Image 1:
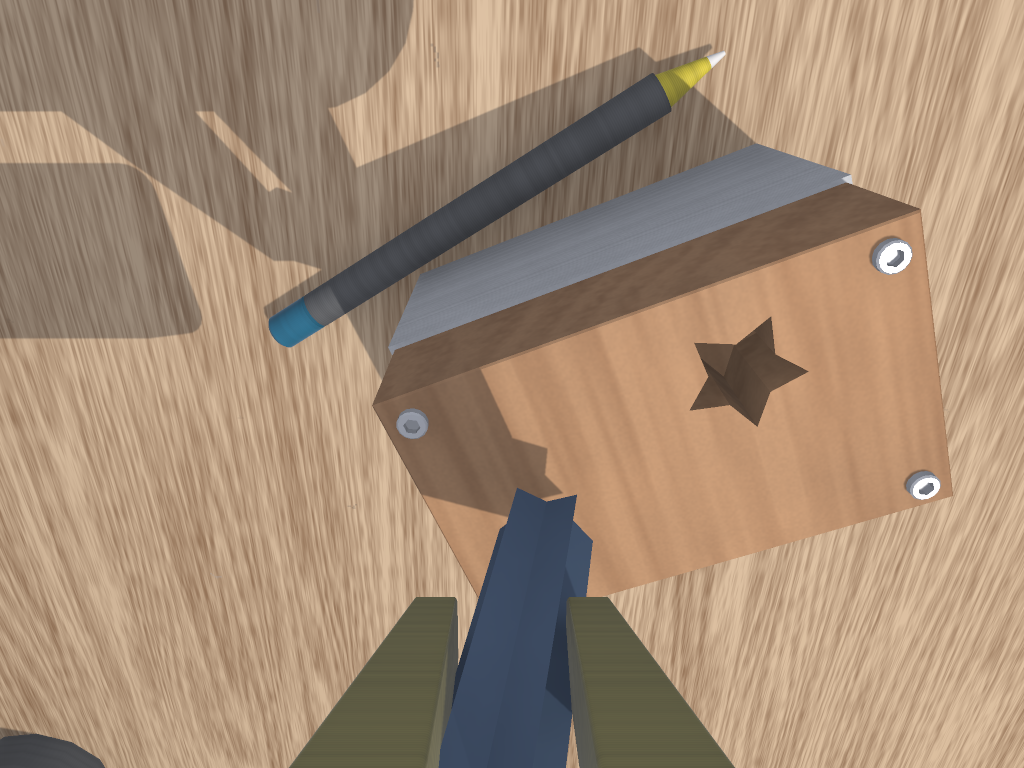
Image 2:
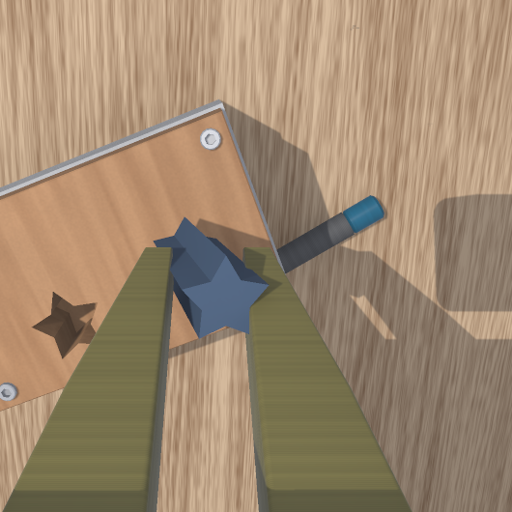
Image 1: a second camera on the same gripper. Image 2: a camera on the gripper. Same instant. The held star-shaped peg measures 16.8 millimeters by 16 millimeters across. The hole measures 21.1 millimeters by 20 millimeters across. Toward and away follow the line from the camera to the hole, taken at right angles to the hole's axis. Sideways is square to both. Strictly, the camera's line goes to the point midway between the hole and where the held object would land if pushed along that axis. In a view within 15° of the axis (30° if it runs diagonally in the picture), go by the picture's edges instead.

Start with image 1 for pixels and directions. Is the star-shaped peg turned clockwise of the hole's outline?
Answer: Yes.
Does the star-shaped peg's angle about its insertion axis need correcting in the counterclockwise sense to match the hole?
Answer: Yes.
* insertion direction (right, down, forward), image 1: [0.00, -0.44, 0.90]
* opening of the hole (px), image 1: (743, 374)
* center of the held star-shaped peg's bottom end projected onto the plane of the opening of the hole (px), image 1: (543, 493)
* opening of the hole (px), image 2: (69, 325)
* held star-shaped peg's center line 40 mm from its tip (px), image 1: (499, 737)
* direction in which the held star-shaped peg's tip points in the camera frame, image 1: [0.19, -0.48, 0.86]
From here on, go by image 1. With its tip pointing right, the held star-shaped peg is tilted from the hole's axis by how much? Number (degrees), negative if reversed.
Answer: 11
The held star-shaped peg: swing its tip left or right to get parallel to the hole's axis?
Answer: left
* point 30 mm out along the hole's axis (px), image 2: (43, 370)
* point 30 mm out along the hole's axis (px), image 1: (816, 473)
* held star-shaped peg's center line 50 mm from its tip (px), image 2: (225, 301)
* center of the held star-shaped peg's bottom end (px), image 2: (185, 249)
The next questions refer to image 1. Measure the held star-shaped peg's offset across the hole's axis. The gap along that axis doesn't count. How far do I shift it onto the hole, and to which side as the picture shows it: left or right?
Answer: 40.4 mm to the right
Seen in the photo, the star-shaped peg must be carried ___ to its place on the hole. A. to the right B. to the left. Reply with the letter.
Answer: A
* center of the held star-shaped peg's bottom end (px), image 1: (546, 523)
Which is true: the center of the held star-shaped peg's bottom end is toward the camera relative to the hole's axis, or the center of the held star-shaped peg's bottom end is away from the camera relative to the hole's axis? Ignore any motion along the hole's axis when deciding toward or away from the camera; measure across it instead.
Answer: away
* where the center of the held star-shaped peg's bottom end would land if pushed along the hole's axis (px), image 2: (186, 241)
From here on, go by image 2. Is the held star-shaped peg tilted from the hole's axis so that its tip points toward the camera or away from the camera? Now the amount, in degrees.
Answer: away, 7 degrees
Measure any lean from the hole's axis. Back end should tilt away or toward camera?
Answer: away
